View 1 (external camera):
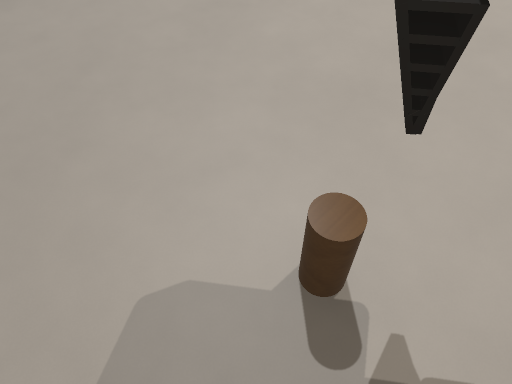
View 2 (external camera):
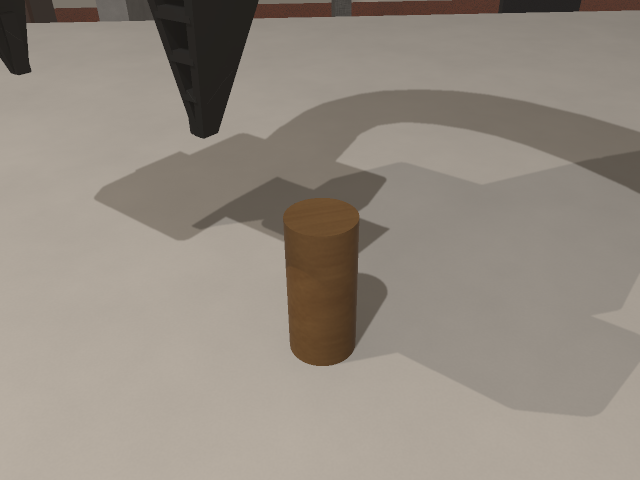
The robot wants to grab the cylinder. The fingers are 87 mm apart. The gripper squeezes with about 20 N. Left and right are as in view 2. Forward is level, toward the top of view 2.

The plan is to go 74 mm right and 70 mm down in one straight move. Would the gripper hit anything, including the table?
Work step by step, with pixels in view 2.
Path of the gripper's tip: [99, 98] to [344, 282]
Height above the table: 76 mm to 6 mm
After 40 mm, a finger hits the cylinder at [316, 217].
Answer: Yes
